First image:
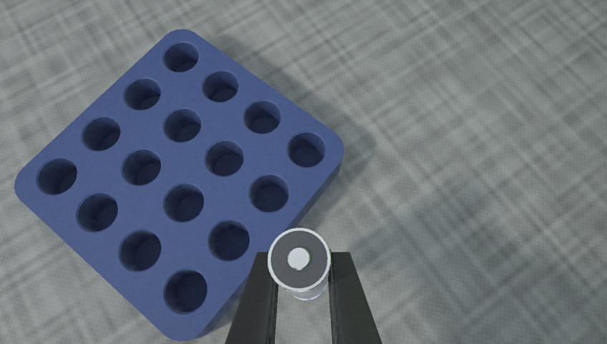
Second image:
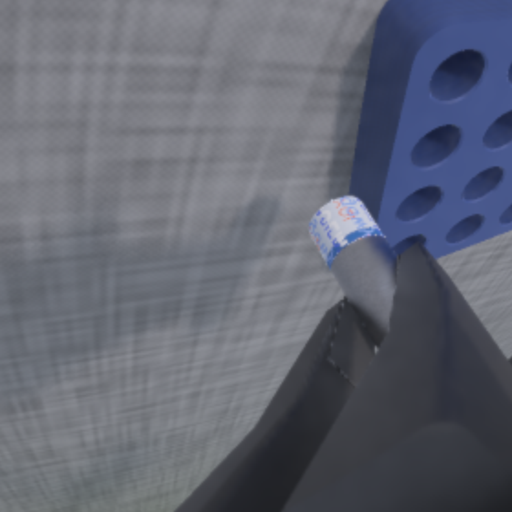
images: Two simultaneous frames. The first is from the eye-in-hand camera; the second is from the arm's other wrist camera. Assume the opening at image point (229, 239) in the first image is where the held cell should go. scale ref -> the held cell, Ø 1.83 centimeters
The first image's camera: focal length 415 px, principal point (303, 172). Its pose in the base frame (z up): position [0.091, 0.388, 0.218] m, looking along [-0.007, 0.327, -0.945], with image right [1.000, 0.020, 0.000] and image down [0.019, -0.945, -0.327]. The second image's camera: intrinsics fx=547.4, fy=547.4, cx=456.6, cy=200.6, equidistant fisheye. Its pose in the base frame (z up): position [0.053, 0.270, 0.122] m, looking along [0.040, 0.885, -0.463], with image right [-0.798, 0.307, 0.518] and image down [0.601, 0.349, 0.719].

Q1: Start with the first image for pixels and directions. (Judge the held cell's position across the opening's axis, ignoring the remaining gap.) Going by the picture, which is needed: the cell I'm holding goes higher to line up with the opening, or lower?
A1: higher
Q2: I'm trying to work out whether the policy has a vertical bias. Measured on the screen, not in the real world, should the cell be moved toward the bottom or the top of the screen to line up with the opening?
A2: Top
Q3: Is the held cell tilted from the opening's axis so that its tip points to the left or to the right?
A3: Right
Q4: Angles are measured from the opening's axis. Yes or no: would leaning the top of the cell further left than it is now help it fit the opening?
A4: no
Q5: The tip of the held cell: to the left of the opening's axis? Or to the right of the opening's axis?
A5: Right
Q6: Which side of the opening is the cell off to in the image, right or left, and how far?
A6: Right, 36.1 mm
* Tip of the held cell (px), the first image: (306, 278)
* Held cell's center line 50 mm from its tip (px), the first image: (301, 264)
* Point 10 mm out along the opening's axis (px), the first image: (225, 236)
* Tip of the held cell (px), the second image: (335, 217)
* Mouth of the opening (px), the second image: (437, 148)
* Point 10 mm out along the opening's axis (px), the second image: (452, 169)
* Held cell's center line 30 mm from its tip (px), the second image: (384, 295)
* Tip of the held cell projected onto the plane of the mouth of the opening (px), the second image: (323, 195)
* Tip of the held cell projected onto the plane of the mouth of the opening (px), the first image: (306, 280)
